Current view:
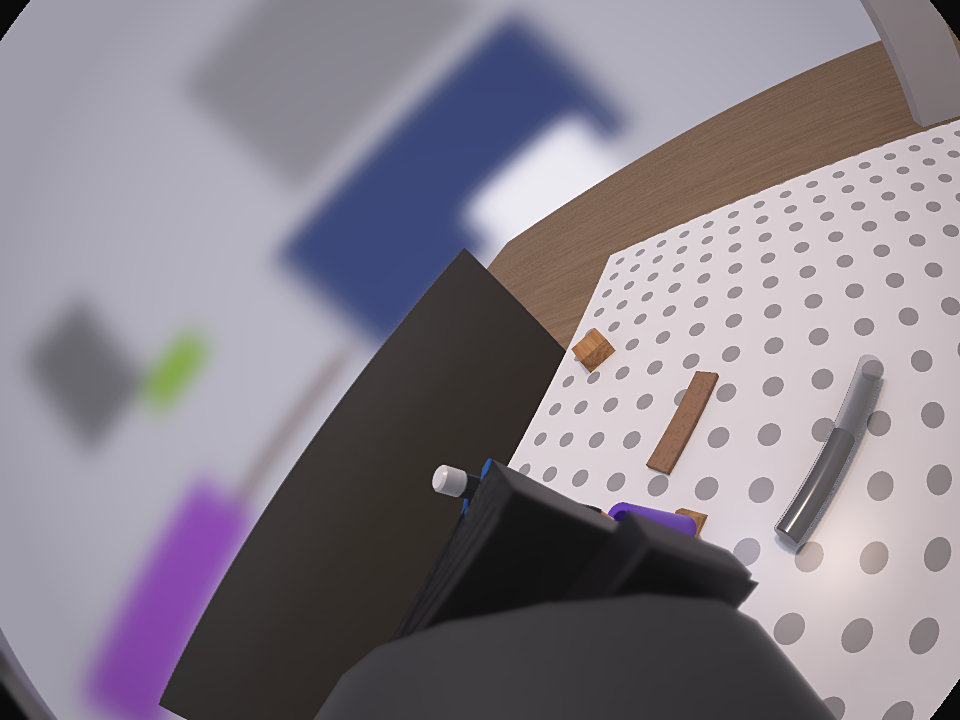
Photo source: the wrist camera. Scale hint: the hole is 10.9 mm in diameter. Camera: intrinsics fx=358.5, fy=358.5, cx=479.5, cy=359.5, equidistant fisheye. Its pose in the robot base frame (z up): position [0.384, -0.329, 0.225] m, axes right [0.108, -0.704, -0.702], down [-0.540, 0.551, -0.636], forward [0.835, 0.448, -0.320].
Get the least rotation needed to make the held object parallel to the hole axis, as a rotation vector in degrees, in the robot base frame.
[0, 0, 0]
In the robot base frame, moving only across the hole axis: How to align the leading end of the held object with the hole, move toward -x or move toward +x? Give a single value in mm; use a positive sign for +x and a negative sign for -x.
0
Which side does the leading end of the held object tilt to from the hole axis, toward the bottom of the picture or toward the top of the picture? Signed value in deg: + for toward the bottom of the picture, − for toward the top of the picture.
0
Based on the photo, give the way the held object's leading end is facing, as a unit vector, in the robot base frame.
[0.20, -0.19, -0.96]
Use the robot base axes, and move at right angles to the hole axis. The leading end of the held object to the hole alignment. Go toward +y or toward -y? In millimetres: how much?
0 mm
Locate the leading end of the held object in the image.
(613, 519)
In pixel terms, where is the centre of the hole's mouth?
(620, 520)
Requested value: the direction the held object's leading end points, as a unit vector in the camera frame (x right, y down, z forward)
[0.83, 0.40, 0.39]
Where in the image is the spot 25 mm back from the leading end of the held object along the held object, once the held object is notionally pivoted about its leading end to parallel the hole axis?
(580, 513)
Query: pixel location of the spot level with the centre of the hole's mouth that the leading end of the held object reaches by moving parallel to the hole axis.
(620, 520)
